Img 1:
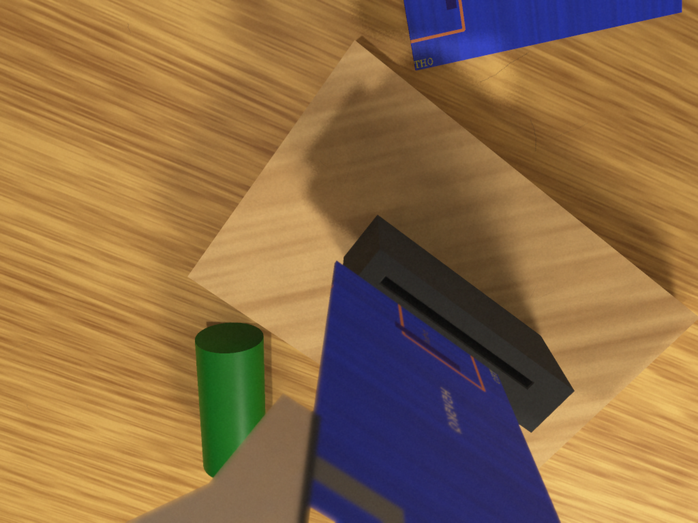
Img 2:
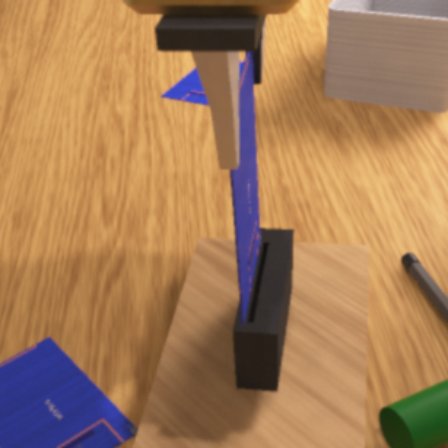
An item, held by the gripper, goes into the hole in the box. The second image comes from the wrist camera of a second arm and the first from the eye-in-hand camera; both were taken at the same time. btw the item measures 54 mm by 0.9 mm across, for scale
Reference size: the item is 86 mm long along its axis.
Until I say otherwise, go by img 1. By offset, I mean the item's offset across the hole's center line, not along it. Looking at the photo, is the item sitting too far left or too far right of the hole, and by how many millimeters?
Too far left, 9.7 mm
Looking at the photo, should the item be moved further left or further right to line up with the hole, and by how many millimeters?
Further right, 9.7 mm
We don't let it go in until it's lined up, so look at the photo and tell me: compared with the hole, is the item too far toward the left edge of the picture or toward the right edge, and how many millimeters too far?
Toward the left edge, 9.7 mm
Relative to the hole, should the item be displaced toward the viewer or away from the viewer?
Away from the viewer
